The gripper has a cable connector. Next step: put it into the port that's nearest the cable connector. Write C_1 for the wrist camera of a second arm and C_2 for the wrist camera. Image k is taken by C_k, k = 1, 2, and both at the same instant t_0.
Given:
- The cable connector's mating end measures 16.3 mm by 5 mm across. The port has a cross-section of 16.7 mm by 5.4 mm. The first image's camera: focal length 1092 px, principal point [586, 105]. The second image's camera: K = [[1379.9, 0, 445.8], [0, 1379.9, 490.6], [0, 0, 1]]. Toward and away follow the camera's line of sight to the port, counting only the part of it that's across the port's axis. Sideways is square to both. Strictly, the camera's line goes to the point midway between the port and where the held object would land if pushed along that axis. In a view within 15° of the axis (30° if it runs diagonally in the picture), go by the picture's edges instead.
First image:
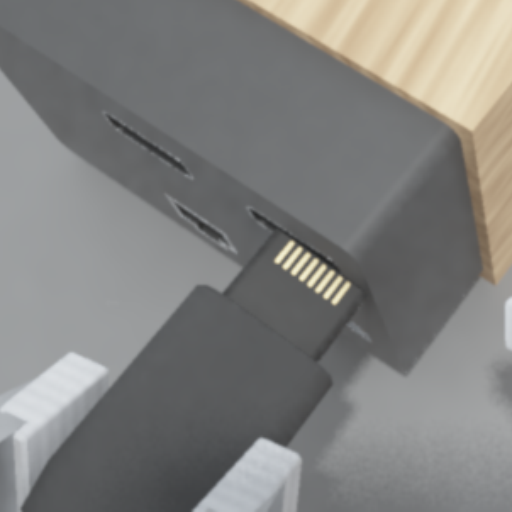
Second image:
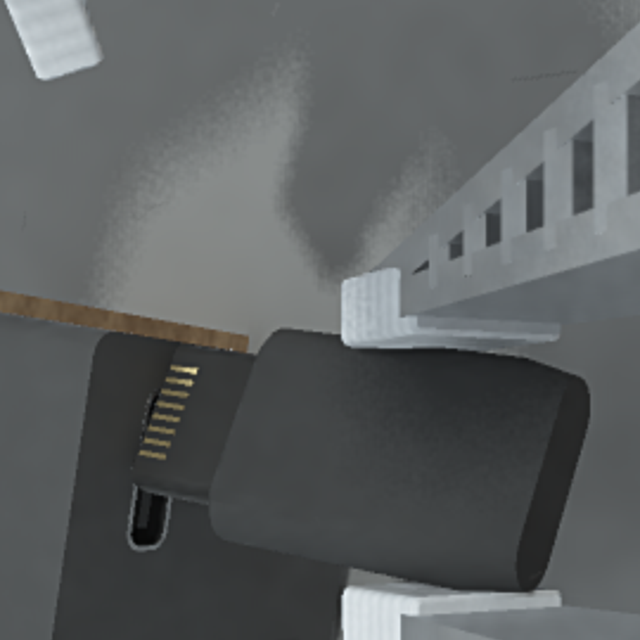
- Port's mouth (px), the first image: [294, 241]
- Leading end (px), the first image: [321, 263]
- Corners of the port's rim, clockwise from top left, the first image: [246, 204], [335, 263], [342, 277], [255, 220]
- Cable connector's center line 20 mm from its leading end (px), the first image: [228, 381]
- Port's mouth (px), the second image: [156, 470]
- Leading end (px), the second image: [165, 418]
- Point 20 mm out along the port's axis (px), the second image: [308, 504]
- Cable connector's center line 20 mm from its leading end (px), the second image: [319, 444]
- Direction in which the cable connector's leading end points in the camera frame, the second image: [-0.87, -0.16, 0.47]
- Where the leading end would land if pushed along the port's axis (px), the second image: [160, 417]
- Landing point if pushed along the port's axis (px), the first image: [324, 260]

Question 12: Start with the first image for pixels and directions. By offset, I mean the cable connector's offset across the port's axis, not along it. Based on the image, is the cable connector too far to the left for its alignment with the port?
No

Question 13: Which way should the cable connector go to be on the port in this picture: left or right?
left

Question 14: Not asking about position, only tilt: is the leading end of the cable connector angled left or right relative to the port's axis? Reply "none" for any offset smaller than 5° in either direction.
none

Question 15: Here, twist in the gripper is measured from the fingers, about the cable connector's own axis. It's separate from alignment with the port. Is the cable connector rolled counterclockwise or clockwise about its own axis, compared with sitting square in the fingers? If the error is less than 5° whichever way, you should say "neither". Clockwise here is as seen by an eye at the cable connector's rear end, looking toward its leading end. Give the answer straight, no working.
Clockwise

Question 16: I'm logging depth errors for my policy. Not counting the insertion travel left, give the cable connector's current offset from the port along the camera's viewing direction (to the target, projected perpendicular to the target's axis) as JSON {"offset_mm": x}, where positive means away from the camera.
{"offset_mm": -3.0}

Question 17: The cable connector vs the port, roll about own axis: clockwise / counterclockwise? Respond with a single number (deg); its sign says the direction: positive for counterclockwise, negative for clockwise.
-19

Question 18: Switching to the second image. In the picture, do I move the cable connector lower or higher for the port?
Move it lower in the picture.

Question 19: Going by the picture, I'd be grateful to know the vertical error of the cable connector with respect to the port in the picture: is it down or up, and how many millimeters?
Up, 5.7 mm
